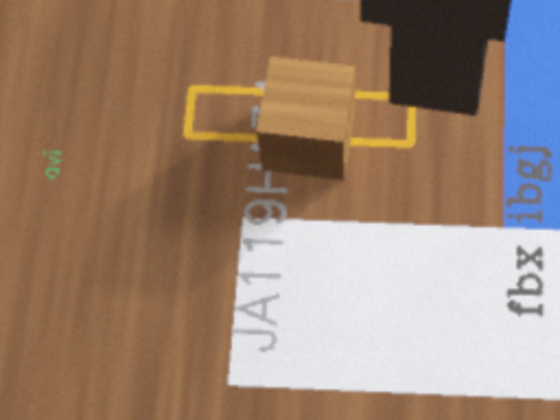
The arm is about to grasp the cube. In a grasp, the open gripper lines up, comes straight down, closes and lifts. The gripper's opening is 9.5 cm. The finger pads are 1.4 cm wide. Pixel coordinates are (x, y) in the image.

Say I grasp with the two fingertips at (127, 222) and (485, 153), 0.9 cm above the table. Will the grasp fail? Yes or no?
Yes
